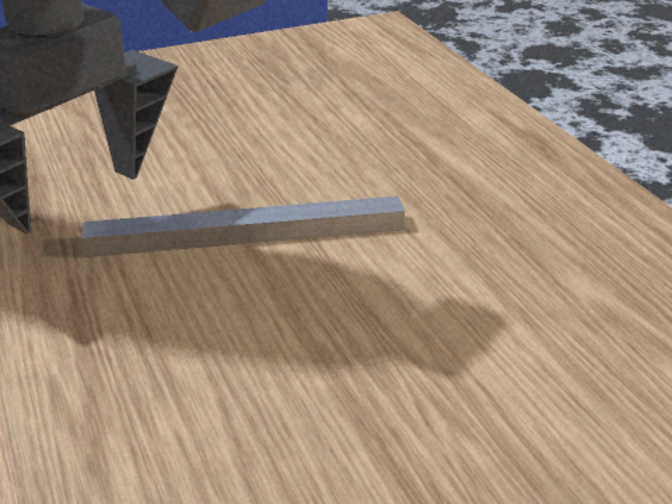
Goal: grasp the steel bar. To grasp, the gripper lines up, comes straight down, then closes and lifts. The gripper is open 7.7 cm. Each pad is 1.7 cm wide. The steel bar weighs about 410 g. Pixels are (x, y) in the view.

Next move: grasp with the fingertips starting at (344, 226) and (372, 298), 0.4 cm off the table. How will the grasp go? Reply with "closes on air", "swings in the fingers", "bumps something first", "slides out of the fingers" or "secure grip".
bumps something first
